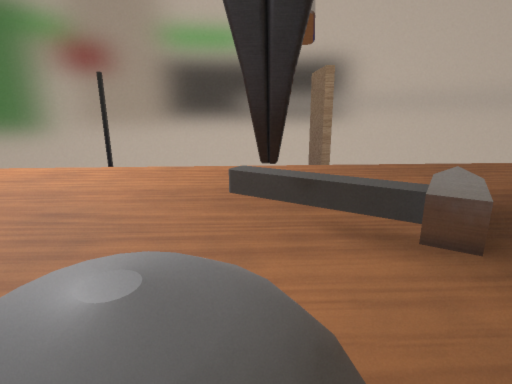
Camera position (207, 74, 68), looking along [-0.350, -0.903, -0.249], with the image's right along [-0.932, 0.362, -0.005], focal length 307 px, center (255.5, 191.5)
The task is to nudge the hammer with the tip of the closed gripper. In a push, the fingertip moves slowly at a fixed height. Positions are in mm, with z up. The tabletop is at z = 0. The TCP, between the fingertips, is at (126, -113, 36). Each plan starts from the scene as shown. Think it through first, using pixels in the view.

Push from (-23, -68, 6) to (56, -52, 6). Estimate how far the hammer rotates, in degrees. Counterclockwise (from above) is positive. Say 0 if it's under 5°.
Center of mass: (439, 201)
Path: (479, 199) to (416, 220)
The line of the push goes through the center of mass.
The fingertip meets that side 49° from head-on, so it slides along it, and the force ends up right of the center of mass.
That turns it counterclockwise.
Answer: 15

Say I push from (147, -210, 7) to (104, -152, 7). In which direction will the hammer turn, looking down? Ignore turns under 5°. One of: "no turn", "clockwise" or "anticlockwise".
Center of mass: (439, 201)
Path: (207, 178) to (273, 188)
The line of the push goes through the center of mass.
That leaves almost no lever to turn it.
Answer: no turn

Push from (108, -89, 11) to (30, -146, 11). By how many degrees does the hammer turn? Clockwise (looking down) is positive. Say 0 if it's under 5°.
Center of mass: (439, 201)
Path: (309, 204) to (352, 177)
Looking along the push, its line passes 70 mm left of the center of mass.
Pushing on the left turns it clockwise.
Answer: 43

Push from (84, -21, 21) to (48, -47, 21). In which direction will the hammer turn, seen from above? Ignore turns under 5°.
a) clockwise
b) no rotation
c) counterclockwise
Center of mass: (439, 201)
Path: (432, 218) to (437, 196)
Looking along the push, its line passes 1 mm left of the center of mass.
That leaves almost no lever to turn it.
Answer: b
